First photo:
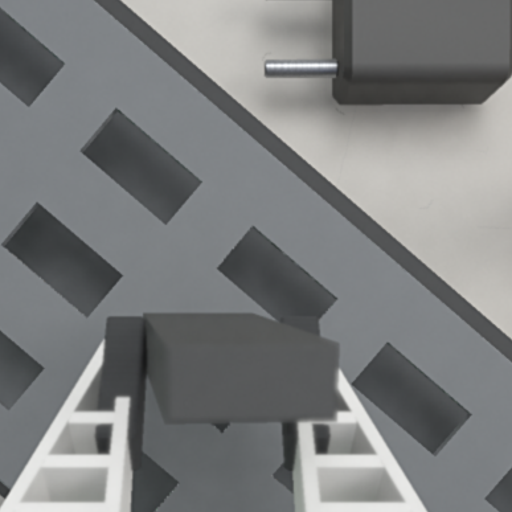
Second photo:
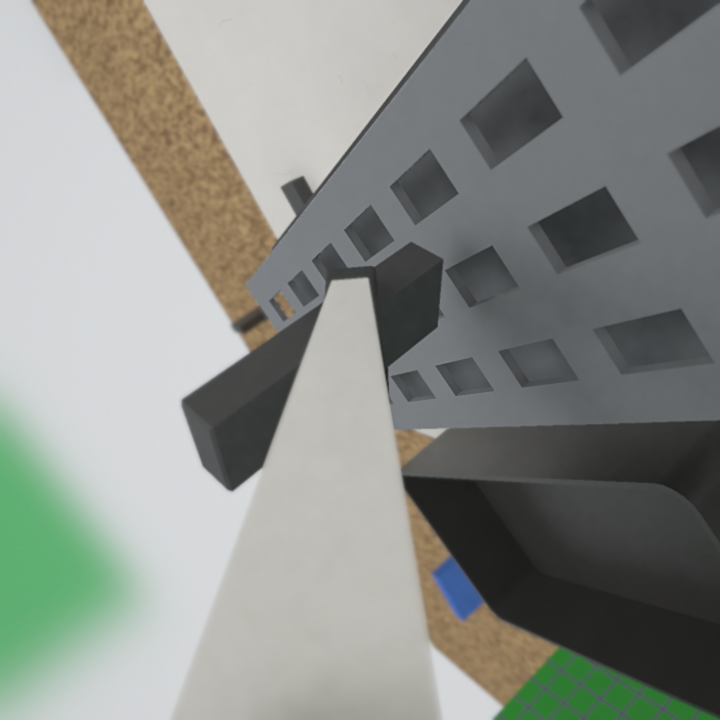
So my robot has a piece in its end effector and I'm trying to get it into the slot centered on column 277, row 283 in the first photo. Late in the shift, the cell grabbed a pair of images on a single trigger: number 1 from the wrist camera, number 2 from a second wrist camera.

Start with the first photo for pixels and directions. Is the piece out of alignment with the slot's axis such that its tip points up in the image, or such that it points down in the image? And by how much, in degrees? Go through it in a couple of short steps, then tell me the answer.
Tip at (197, 337)
50 mm back along its center line: (245, 377)
If it were straight, that would be at (188, 329)
The difference has a component of 47.9 px down in the image
At about 9.52 px/mm, that's 47.9 / 9.52 = 5.0 mm
Its tail end leans asin(5.0 / 50) = 6° that way, so its tip points up in the image
Final answer: up, 6°
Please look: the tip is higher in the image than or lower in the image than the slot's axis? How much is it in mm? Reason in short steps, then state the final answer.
Tip at (197, 337), slot at (277, 283)
Gap along the axis ≈ 8.4 mm
Pushed straight in, it lands at (198, 338)
Its miss has a component of 54.5 px down in the image
Scale that way ≈ 5.85 px/mm
Offset = 54.5 / 5.85 = 9.3 mm
Final answer: lower, 9.3 mm
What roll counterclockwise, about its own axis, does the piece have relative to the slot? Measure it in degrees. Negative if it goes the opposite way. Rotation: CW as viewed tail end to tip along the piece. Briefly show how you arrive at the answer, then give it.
Across its tip, its midline runs from (197, 358) to (197, 315)
Matched to the slot, that would run from (183, 353) to (211, 321)
So it's rolled about 41° counterclockwise
Final answer: 41
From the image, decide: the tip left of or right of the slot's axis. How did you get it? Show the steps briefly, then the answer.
Tip at (197, 337), slot at (277, 283)
Gap along the axis ≈ 8.4 mm
Pushed straight in, it lands at (198, 338)
Its miss has a component of 78.8 px left
Scale that way ≈ 5.84 px/mm
Offset = 78.8 / 5.84 = 13.5 mm
Final answer: left
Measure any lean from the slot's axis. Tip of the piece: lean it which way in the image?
Right
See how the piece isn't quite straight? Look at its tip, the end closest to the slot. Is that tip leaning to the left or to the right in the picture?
Left
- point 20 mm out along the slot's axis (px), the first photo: (287, 273)
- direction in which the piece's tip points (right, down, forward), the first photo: [-0.12, -0.14, 0.98]
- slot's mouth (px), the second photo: (421, 189)
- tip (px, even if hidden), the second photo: (426, 284)
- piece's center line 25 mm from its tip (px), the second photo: (337, 350)
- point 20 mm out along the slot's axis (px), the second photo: (343, 241)
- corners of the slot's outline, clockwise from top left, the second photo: (389, 186), (429, 148), (458, 193), (415, 225)
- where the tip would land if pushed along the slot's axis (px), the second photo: (456, 263)
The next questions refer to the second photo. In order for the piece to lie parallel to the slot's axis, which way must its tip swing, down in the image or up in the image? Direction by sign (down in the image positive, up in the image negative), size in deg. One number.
0
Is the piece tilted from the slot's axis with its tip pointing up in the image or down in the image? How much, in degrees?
0°
